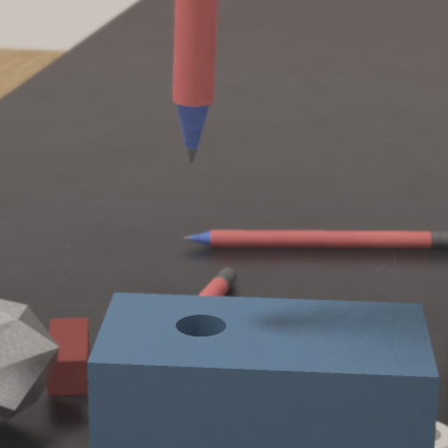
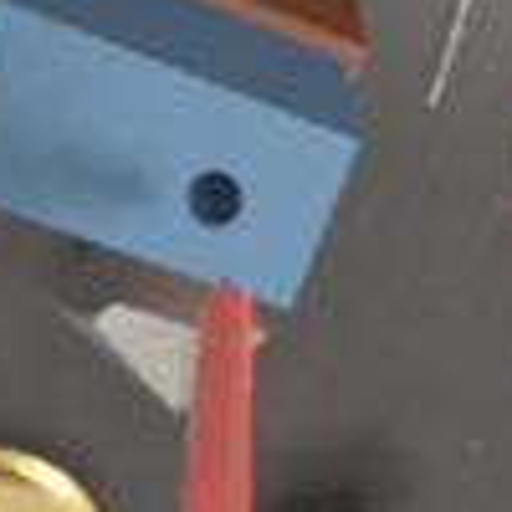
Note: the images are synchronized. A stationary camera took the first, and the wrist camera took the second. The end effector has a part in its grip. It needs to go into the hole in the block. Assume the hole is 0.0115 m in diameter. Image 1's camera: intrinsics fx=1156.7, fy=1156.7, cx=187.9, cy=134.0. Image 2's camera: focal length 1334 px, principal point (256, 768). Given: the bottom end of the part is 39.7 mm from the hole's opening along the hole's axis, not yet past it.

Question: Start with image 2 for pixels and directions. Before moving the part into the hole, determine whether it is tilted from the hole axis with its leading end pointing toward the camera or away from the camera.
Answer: away

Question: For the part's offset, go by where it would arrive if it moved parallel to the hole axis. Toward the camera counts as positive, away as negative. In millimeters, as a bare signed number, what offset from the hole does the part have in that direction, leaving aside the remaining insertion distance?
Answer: 2.6

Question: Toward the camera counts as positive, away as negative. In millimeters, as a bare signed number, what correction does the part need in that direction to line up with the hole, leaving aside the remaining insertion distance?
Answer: -2.6

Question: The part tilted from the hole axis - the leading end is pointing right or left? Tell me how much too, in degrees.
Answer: 1° right

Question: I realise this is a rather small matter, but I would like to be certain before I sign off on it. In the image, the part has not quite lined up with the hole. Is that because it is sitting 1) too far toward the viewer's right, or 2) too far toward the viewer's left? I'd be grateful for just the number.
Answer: 1

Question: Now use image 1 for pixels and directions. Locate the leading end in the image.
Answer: (191, 162)

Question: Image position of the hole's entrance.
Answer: (201, 325)

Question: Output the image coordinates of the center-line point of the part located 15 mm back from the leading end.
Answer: (193, 96)

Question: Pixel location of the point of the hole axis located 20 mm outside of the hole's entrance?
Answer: (201, 243)

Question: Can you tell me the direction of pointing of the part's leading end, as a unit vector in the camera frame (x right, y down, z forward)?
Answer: [-0.03, 0.94, 0.35]

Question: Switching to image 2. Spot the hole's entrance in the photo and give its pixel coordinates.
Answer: (214, 199)

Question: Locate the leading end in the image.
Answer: (227, 278)

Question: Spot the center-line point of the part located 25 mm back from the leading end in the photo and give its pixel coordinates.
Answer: (224, 334)

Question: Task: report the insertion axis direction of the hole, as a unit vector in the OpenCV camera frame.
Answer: [-0.01, -0.71, 0.70]

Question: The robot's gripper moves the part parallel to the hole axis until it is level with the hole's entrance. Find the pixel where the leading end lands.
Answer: (229, 187)

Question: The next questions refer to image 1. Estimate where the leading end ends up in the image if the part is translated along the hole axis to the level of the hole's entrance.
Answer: (191, 331)
